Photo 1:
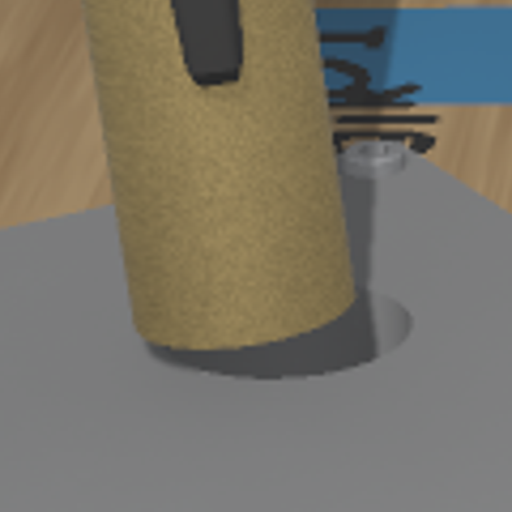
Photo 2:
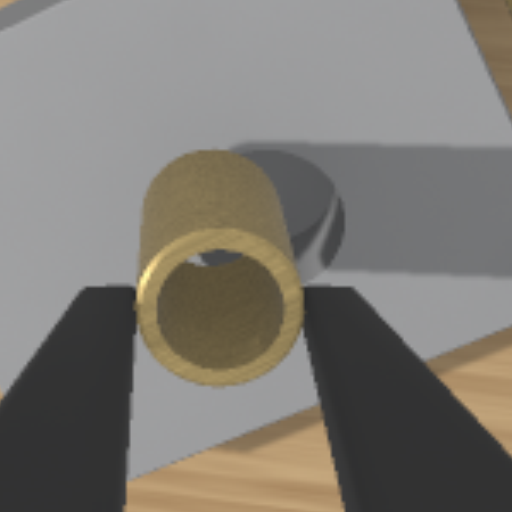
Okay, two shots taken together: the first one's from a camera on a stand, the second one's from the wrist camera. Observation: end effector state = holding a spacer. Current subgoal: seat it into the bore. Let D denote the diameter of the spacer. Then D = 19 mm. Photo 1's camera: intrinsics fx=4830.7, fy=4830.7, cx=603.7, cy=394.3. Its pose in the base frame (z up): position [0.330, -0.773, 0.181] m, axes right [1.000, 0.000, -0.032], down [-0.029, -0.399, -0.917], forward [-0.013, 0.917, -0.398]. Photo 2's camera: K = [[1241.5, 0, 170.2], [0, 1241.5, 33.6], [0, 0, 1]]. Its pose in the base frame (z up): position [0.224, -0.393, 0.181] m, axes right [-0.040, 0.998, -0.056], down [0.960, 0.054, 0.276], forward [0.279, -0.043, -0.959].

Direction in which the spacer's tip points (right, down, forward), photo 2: [0.00, -0.19, 0.98]
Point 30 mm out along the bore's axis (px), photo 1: (266, 1)
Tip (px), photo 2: (211, 216)
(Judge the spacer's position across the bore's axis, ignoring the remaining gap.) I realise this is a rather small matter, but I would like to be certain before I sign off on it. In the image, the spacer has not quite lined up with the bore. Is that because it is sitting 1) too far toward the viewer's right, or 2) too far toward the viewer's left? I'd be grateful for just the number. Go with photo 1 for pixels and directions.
2
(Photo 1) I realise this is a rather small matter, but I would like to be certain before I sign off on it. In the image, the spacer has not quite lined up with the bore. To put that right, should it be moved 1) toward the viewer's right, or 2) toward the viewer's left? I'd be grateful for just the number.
1
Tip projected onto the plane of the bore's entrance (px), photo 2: (212, 200)
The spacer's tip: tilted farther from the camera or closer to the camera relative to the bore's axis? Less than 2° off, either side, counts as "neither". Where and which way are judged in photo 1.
Closer
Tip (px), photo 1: (244, 309)
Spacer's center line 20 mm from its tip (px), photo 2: (216, 272)
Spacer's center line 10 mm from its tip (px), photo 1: (227, 198)
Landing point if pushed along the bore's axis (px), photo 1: (248, 365)
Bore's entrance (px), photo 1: (286, 329)
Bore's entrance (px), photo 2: (266, 222)
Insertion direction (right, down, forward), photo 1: [0.03, 0.92, 0.40]
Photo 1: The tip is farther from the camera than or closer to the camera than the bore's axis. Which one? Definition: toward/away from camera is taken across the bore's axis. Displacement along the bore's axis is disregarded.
Closer
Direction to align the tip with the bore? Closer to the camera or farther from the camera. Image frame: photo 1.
Farther
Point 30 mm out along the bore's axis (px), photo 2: (271, 330)
